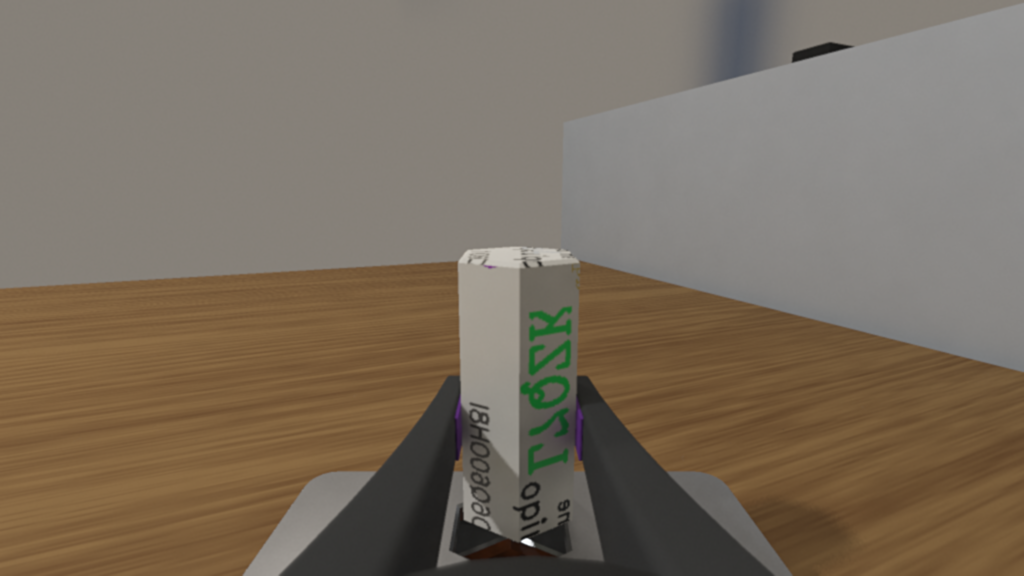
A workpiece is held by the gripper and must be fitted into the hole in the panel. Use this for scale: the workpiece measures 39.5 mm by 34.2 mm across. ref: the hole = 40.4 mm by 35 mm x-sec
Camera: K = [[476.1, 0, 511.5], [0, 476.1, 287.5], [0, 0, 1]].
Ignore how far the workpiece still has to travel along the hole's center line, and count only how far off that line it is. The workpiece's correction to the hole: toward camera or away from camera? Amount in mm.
Toward camera, 8 mm.
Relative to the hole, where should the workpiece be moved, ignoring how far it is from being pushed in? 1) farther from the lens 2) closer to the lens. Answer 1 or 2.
2
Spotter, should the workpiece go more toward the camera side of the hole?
Yes
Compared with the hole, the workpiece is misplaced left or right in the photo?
Right
